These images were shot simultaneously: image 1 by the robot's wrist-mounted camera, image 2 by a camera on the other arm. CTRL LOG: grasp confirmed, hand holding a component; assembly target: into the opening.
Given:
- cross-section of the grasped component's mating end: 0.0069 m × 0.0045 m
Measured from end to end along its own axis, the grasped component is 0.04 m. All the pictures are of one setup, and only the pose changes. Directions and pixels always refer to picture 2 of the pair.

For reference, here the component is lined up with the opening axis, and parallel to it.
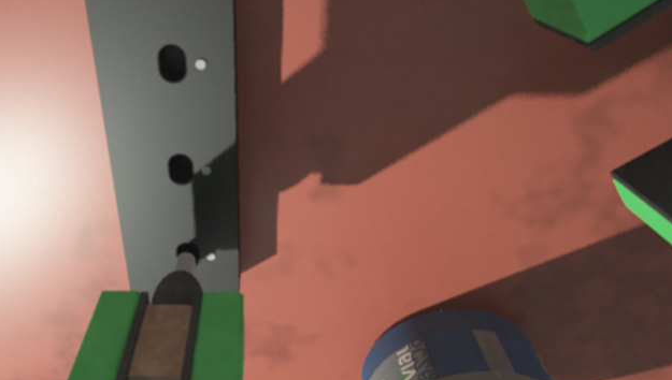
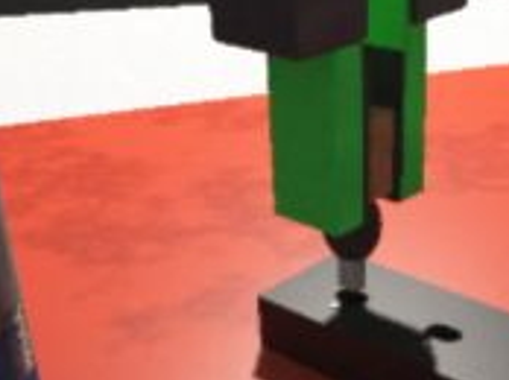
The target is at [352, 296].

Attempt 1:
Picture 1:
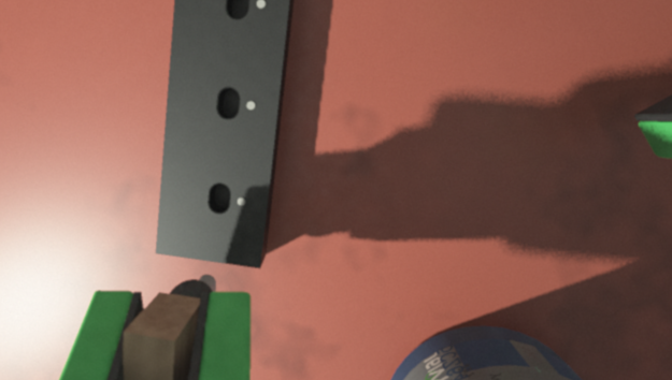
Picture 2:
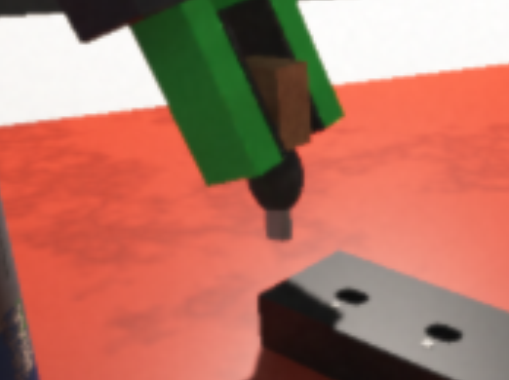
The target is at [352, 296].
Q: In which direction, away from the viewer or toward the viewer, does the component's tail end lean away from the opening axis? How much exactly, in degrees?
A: 4° away
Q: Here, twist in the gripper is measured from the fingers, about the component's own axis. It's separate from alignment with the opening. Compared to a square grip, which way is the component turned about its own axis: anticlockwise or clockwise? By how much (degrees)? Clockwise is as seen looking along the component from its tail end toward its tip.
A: 5° clockwise
